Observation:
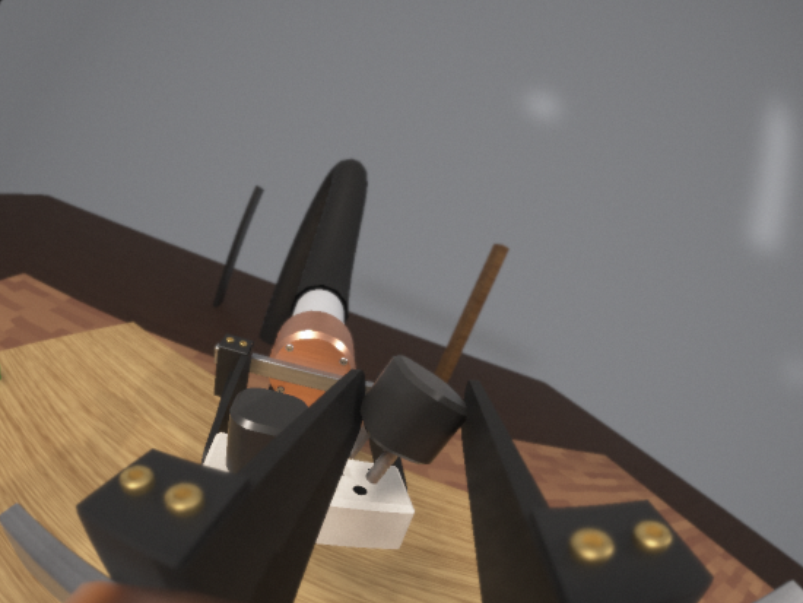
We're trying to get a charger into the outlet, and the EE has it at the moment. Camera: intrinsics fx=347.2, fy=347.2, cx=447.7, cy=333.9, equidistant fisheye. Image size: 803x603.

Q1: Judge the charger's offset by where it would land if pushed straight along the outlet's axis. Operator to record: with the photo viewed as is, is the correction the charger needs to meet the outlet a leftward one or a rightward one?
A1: Leftward
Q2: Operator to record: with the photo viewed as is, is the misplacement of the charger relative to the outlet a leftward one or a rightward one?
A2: Rightward
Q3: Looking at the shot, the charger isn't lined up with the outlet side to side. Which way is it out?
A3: Right
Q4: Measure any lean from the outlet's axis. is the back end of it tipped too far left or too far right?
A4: right
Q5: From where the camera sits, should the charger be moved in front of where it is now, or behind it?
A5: behind
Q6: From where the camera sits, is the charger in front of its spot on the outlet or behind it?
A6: in front
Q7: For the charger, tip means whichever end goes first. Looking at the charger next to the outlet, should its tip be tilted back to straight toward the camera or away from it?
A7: Its tip should be tilted back away from the camera.
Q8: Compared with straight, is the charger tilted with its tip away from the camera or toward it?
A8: It's tilted with its tip toward the camera.
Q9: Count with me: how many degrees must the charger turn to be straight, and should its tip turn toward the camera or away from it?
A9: 5 degrees, away from the camera.
